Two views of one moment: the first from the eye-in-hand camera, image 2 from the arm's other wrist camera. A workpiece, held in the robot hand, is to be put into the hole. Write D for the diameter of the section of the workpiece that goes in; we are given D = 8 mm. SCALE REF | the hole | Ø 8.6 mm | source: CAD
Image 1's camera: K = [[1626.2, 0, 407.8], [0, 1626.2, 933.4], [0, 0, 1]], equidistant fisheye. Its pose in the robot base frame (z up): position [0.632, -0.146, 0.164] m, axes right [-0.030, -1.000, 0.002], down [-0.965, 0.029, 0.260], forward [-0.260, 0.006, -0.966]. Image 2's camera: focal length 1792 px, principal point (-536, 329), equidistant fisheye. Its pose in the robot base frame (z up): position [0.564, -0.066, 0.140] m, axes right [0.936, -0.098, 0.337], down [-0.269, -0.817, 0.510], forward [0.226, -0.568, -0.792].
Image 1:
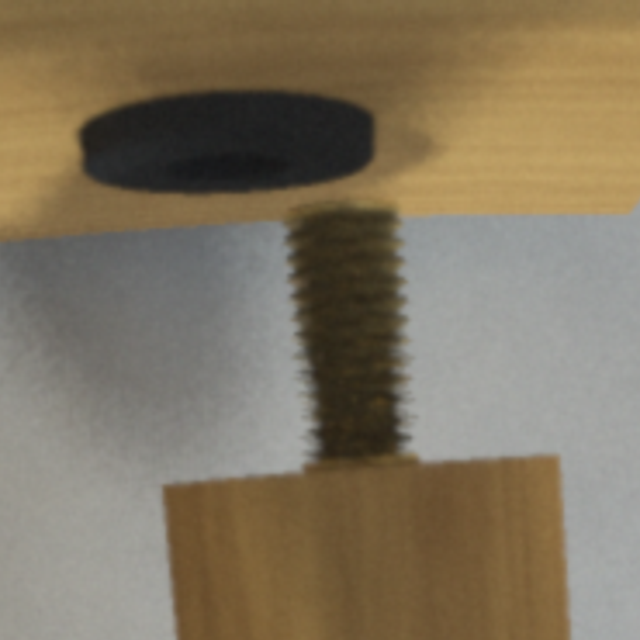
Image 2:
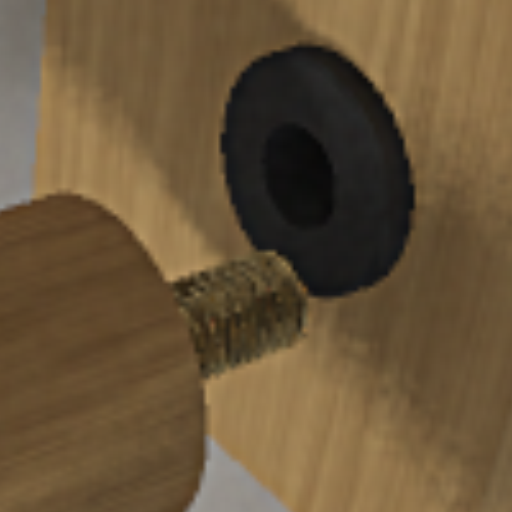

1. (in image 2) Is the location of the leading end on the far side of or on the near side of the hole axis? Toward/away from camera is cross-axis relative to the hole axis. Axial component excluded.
far side
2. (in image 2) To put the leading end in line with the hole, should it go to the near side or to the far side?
near side
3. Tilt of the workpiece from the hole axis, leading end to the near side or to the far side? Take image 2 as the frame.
near side
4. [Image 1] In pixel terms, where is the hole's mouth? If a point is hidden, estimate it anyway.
(228, 167)
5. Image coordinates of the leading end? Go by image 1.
(341, 208)
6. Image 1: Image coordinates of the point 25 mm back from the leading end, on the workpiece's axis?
(370, 588)
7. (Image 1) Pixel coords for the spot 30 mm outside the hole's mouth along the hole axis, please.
(243, 606)
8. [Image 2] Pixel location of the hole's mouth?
(298, 177)
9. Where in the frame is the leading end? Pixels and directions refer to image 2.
(278, 297)
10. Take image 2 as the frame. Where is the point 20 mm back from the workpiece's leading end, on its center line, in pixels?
(68, 375)
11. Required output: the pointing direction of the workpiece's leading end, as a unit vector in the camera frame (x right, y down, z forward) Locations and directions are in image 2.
[0.94, -0.29, 0.18]
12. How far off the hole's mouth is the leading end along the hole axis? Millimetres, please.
4.0 mm
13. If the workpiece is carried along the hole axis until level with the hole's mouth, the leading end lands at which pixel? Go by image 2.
(315, 283)
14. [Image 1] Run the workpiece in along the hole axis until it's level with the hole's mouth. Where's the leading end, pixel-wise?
(339, 149)
